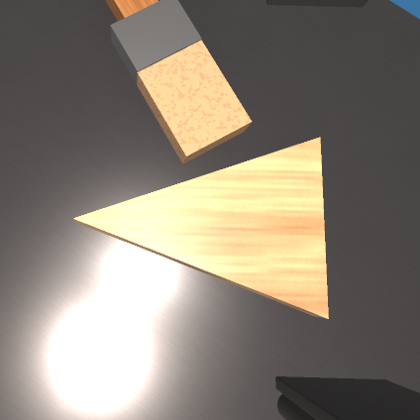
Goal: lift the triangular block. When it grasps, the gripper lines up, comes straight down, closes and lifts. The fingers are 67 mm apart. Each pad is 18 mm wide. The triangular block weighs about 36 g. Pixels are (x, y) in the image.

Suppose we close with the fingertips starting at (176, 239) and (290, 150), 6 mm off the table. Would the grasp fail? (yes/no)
yes
